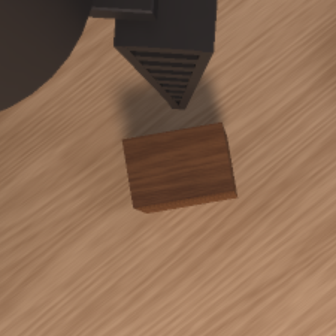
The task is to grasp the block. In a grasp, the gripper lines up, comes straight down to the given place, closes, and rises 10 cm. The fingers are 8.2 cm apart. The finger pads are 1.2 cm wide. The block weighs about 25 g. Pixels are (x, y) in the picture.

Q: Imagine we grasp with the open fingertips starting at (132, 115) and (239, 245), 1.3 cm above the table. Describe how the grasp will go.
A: It's held firmly, and lifts cleanly.
